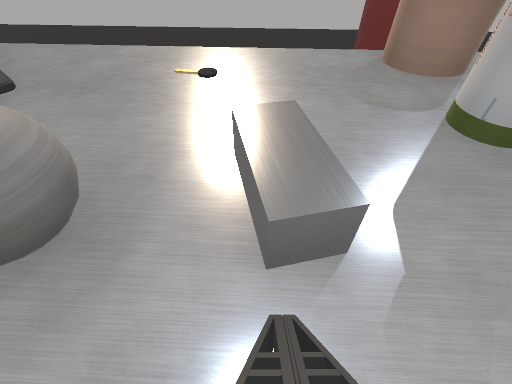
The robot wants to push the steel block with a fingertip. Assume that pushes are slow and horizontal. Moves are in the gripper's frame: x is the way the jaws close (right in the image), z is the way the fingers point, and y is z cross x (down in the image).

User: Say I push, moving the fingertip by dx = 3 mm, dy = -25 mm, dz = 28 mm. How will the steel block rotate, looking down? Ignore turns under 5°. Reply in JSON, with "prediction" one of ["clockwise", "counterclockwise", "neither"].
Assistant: {"prediction": "neither"}

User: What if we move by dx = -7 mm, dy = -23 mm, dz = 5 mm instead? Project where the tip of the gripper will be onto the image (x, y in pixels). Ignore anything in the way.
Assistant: (263, 262)

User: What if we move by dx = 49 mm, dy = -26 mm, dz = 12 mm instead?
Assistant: (401, 249)
